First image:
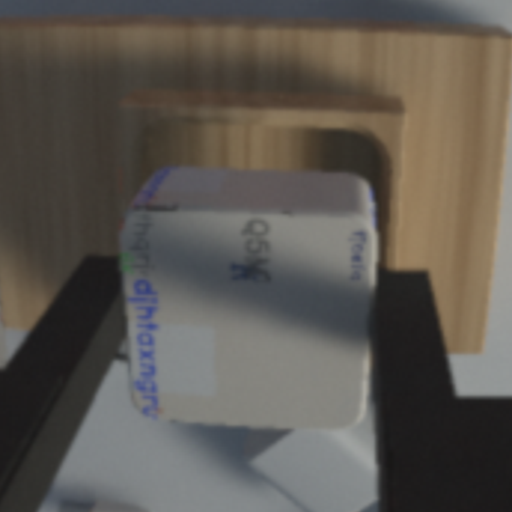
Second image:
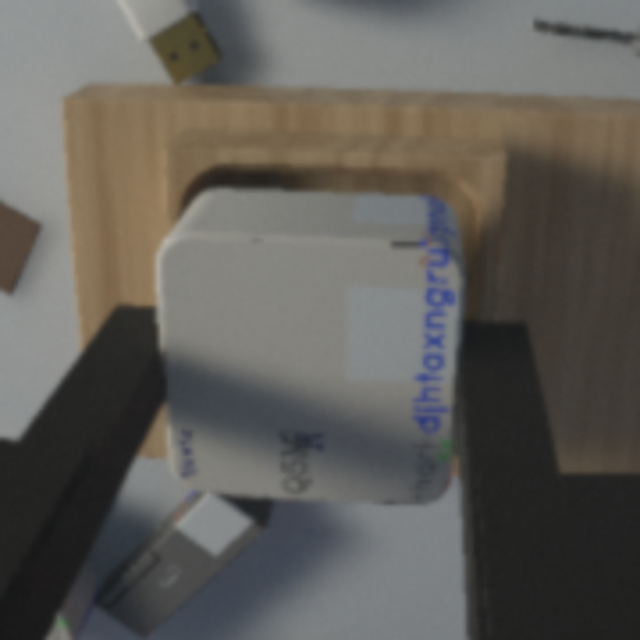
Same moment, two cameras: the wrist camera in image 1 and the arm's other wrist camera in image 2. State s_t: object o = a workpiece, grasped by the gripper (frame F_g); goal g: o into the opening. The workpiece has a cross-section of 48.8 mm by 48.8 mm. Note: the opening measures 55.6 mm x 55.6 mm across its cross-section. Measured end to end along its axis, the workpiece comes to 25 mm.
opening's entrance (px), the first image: (258, 244)
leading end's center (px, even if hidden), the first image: (258, 273)
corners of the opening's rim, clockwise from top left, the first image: (136, 123), (385, 131), (372, 353), (147, 341)
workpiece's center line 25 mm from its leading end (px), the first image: (245, 326)
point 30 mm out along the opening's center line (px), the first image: (243, 301)
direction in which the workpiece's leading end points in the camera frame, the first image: [0.07, -0.27, 0.96]
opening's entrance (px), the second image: (331, 313)
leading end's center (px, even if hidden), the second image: (322, 317)
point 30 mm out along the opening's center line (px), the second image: (315, 385)
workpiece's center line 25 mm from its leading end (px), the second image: (307, 379)
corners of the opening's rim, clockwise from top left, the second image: (186, 171), (482, 181), (465, 440), (198, 426)
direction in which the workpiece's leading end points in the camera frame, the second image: [0.07, -0.27, 0.96]
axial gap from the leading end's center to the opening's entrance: 9 mm
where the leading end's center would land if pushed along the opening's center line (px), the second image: (327, 298)
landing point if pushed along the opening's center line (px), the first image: (262, 256)
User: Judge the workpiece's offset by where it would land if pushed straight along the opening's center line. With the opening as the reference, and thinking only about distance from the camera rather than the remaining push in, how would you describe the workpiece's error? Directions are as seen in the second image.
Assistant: Closer to the camera than the target
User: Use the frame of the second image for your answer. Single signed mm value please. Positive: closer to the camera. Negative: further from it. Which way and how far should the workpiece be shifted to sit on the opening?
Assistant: -3
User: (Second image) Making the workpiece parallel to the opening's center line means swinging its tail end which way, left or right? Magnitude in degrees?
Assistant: 0°
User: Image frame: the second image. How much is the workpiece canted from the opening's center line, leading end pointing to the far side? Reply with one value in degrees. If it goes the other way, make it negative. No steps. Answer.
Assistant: 0
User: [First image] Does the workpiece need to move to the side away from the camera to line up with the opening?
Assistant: No
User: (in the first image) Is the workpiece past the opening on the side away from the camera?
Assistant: Yes
